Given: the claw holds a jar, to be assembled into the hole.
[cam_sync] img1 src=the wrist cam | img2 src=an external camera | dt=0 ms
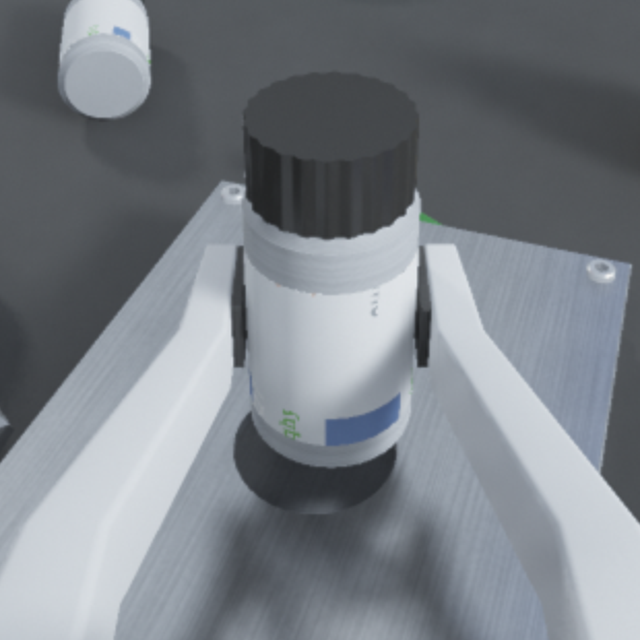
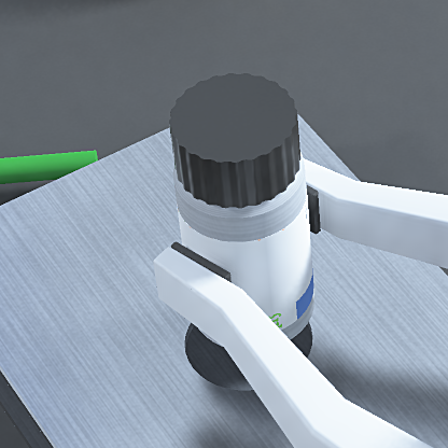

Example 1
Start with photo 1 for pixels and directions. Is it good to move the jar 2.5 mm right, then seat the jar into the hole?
Not yet. That move goes the wrong way. Shift the jar 2.5 mm left. Then slide it straight in.
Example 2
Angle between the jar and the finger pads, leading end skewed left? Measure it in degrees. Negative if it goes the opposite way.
0
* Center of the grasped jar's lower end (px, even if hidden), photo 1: [330, 412]
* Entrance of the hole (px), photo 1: [315, 445]
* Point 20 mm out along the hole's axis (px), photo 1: [314, 349]
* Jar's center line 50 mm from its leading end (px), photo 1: [330, 141]
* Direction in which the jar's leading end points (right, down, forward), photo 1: [0.00, 0.89, 0.45]
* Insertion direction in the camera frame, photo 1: [0.00, 0.89, 0.45]
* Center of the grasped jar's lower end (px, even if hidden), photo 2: [253, 309]
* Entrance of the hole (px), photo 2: [248, 340]
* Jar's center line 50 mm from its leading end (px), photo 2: [235, 133]
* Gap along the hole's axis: 7.0 mm
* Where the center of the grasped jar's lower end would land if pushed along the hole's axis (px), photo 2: [256, 332]
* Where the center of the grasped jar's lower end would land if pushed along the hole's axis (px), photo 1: [330, 444]
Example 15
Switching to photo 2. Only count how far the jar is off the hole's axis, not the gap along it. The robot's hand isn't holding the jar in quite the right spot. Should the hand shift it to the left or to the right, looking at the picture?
It should shift it to the left.
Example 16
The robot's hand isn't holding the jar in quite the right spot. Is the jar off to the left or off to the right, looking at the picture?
It's off to the right.
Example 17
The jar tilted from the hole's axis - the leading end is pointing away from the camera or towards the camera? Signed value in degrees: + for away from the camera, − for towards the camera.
0
